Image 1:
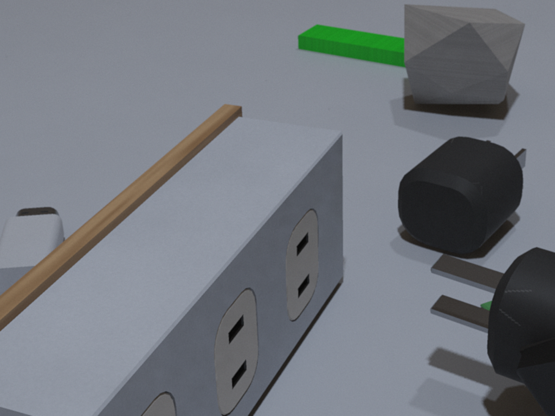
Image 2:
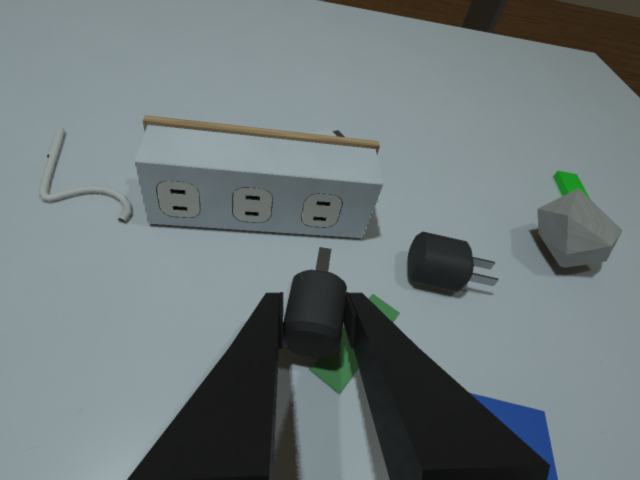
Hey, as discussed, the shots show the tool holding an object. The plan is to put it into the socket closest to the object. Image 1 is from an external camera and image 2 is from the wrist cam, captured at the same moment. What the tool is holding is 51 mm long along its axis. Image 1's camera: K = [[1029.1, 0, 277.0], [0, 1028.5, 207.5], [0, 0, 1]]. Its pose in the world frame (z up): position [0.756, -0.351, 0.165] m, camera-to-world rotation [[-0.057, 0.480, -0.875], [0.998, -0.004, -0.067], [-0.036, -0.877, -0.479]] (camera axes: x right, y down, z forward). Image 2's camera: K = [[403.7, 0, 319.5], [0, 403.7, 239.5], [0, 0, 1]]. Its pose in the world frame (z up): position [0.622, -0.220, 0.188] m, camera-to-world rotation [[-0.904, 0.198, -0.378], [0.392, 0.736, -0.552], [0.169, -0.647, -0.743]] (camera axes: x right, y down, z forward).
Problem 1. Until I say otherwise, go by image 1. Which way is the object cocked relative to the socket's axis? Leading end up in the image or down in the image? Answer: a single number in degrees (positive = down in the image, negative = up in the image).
-7
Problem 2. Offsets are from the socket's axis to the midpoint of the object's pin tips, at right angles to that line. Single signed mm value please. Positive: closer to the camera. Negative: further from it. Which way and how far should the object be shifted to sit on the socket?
-2.6
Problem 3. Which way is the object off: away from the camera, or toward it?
toward
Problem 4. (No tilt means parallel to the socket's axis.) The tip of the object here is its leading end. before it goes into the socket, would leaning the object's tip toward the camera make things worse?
no
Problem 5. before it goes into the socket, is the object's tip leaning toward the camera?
no
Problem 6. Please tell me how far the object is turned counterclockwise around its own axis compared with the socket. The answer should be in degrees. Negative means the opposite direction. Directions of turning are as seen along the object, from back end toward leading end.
6
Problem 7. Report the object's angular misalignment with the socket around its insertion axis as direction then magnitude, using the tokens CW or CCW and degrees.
CCW 6
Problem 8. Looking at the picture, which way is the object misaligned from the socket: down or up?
Up
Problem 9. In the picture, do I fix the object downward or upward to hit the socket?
Fix it downward in the picture.
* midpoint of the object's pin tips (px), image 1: (435,283)
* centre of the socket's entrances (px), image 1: (303,265)
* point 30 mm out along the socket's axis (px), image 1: (414,286)
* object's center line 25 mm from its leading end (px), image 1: (532,315)
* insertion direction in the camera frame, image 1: [-0.92, -0.16, 0.36]
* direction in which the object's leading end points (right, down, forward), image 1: [-0.83, -0.27, 0.50]
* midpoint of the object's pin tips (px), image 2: (324,255)
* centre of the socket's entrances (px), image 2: (321,211)
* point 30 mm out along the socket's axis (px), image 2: (325,251)
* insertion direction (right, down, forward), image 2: [-0.06, -0.76, 0.65]
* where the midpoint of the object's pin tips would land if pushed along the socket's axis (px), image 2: (320,207)
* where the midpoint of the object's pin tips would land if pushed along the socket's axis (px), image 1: (301,257)
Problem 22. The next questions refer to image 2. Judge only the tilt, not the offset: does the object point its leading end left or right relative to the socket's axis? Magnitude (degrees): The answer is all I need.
right, 11°
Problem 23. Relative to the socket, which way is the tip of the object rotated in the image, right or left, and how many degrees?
Right, 11 degrees
